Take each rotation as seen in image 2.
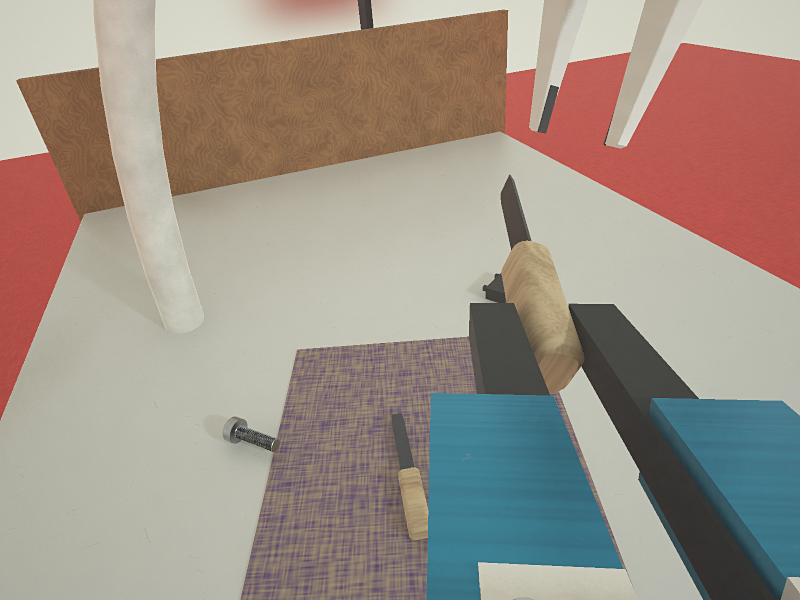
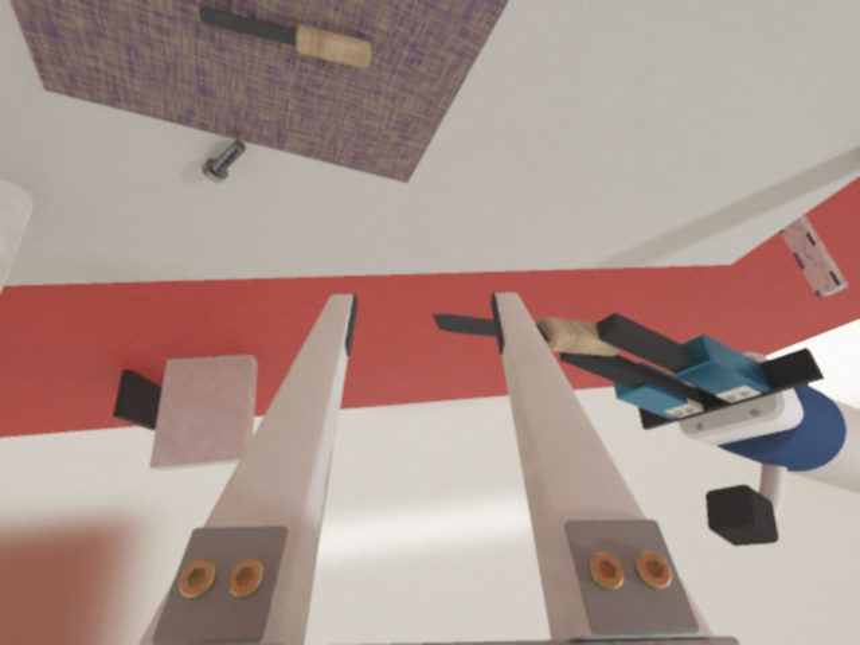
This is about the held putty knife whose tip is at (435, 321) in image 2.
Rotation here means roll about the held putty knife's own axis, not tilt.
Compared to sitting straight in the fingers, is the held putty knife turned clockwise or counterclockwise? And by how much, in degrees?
19.4° counterclockwise

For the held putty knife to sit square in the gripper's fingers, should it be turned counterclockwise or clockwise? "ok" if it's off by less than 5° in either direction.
Clockwise
